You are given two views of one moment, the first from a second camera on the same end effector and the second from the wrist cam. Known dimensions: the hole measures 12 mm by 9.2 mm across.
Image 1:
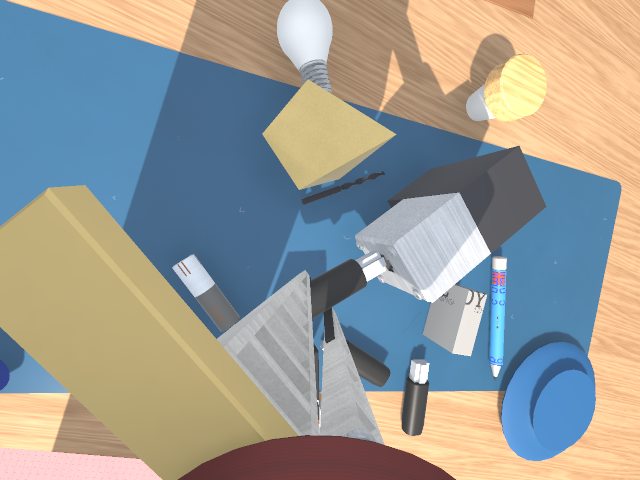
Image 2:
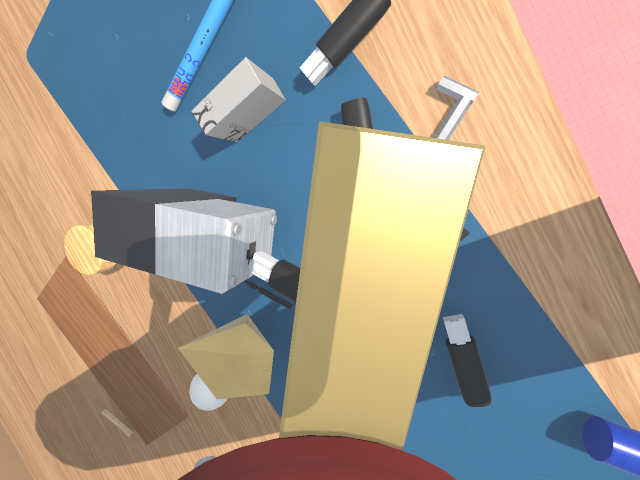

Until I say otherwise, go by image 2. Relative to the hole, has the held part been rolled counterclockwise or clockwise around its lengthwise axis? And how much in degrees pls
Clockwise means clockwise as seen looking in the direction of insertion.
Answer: 0°
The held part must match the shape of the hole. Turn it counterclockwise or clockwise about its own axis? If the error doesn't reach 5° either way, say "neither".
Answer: neither
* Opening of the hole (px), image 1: (386, 263)
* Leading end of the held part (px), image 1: (379, 260)
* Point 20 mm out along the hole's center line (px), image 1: (358, 284)
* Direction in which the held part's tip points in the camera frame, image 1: [0.85, -0.42, 0.33]
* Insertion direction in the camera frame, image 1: [0.80, -0.58, 0.16]
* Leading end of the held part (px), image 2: (255, 261)
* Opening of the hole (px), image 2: (252, 252)
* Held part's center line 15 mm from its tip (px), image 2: (276, 273)
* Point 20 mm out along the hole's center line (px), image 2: (284, 260)
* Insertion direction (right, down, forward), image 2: [-0.94, -0.20, 0.26]
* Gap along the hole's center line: 0.003 m
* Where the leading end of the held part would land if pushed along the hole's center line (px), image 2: (250, 260)
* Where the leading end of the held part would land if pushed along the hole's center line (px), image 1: (383, 257)
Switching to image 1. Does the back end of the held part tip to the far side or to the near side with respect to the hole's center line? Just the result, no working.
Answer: Near side
